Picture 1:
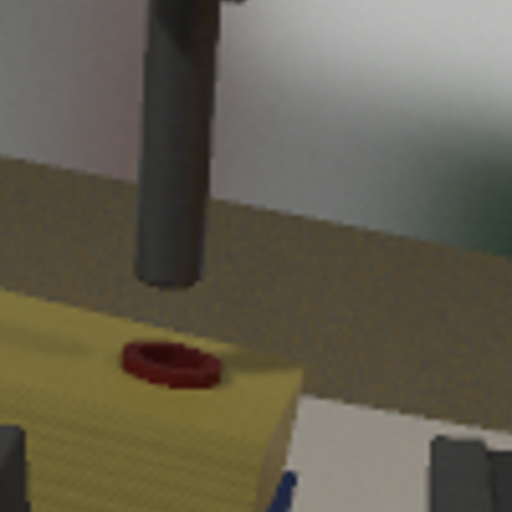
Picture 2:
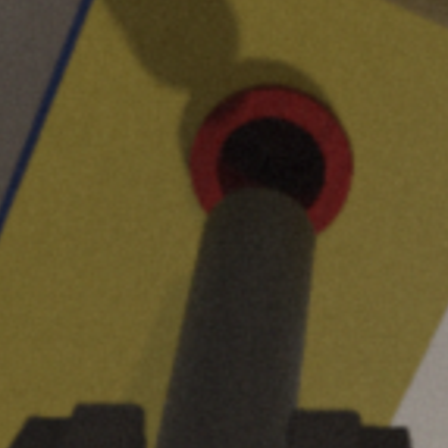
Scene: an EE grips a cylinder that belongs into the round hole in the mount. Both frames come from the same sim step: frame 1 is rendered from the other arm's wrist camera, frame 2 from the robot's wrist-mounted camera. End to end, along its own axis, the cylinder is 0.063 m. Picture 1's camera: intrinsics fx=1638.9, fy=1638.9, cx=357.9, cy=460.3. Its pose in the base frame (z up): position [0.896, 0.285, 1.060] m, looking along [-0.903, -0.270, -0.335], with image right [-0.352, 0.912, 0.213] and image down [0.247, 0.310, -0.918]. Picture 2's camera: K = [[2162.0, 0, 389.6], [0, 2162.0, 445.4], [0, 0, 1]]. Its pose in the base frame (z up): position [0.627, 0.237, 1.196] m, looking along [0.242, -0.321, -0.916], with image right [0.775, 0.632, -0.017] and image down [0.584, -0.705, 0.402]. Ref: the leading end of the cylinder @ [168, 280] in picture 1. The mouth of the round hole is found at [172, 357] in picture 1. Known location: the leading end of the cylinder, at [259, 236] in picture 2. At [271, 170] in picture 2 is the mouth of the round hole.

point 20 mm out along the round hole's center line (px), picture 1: [194, 242]
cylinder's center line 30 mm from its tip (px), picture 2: [235, 382]
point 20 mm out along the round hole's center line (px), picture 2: [257, 229]
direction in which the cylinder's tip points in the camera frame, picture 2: [0.02, -0.51, 0.86]
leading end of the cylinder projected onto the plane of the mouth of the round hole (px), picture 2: [268, 198]
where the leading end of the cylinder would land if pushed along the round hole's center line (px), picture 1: [154, 354]
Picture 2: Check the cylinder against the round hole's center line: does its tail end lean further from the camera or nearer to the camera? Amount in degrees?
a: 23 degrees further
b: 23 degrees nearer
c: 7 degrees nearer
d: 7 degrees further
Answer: d
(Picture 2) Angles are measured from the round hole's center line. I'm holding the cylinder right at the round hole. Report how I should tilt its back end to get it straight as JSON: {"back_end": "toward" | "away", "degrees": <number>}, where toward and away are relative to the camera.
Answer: {"back_end": "toward", "degrees": 7}
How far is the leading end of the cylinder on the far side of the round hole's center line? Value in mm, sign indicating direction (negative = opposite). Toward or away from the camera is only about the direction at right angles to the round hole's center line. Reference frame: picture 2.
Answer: +3.0
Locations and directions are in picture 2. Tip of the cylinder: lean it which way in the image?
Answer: Right
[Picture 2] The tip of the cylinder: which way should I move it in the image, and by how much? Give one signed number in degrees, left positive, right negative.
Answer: -2°
